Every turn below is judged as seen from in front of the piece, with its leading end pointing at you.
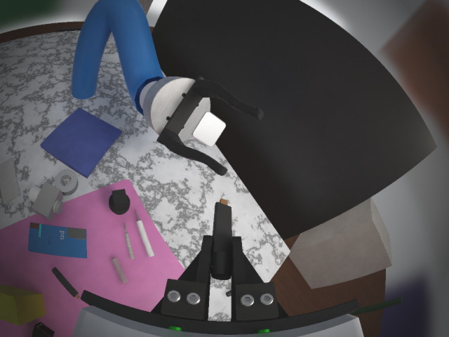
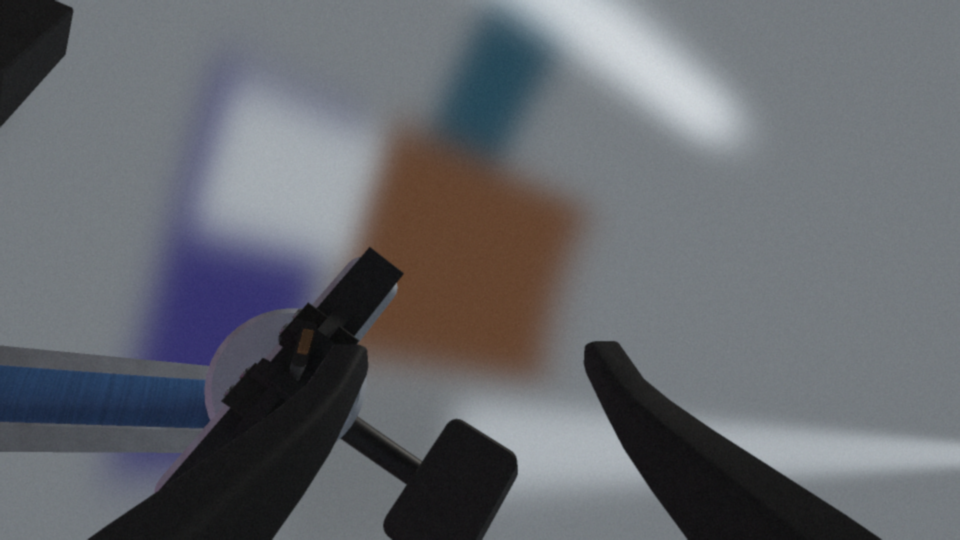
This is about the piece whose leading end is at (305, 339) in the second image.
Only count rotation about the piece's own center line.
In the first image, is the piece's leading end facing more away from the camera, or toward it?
Away

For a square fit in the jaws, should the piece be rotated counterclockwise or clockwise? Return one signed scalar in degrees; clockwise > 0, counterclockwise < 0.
+24.3

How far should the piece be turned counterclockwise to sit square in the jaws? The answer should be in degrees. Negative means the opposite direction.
-24.3
